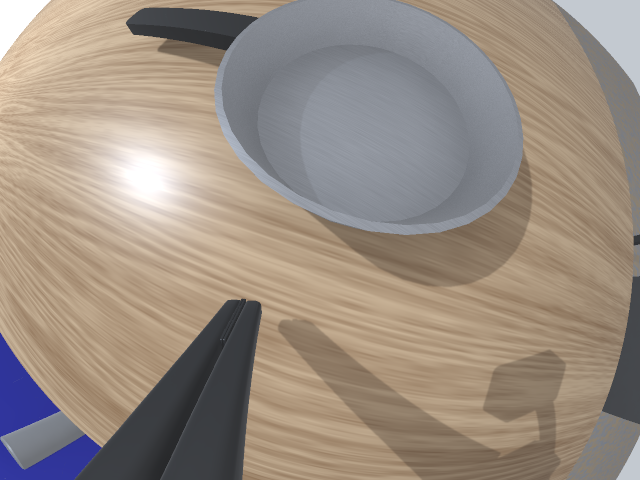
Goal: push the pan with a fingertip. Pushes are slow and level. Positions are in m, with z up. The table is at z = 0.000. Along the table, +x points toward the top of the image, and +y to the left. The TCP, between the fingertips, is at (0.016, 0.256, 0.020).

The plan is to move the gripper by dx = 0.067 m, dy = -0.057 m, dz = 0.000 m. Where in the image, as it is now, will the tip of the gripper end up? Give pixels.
(374, 156)

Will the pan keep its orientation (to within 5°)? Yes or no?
No

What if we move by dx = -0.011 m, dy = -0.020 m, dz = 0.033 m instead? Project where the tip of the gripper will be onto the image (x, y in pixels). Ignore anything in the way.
(281, 356)

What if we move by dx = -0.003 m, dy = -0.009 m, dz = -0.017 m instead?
(272, 308)

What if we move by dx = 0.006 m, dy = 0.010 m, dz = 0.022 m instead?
(200, 293)
